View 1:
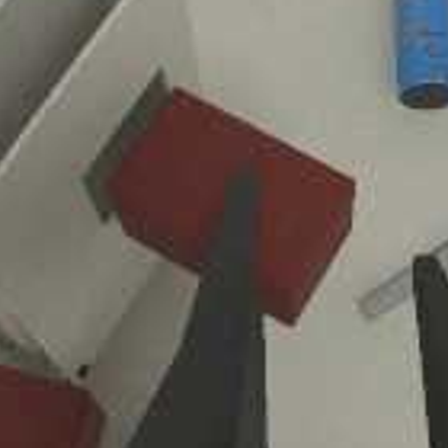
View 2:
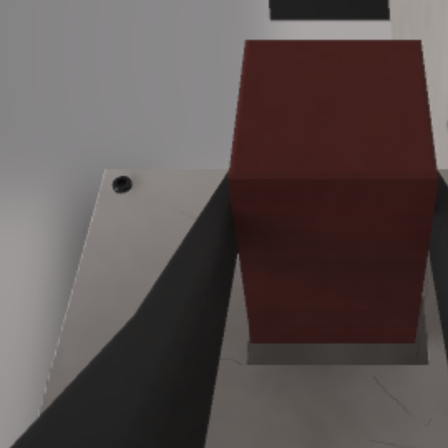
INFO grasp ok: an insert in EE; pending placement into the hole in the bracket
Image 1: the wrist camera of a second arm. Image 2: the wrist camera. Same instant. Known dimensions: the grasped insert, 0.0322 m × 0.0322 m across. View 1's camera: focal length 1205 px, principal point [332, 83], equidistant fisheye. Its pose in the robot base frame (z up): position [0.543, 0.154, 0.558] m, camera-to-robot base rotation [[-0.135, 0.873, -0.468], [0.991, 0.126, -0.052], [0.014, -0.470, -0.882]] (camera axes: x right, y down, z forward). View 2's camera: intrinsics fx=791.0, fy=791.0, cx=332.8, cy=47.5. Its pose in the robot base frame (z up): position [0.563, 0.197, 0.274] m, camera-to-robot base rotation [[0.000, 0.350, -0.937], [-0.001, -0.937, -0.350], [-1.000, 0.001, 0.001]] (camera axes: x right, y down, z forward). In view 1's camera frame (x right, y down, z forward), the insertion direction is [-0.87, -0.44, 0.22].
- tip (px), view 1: [147, 161]
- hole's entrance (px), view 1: [132, 150]
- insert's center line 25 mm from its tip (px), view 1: [229, 206]
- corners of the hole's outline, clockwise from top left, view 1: [162, 63], [177, 127], [105, 232], [81, 178]
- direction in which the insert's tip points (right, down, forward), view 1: [-0.87, -0.44, 0.22]
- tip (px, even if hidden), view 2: [333, 273]
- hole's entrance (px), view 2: [337, 283]
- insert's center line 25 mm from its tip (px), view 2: [333, 201]
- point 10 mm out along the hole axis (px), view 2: [337, 257]
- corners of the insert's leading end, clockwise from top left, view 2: [265, 213], [400, 213], [410, 341], [256, 341]
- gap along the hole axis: 5.4 mm
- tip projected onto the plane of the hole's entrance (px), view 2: [333, 287]
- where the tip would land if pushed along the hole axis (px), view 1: [130, 152]
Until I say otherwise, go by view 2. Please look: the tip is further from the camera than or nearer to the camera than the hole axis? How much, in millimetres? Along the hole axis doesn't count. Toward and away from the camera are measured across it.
0.9 mm nearer
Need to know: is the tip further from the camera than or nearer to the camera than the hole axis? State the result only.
nearer
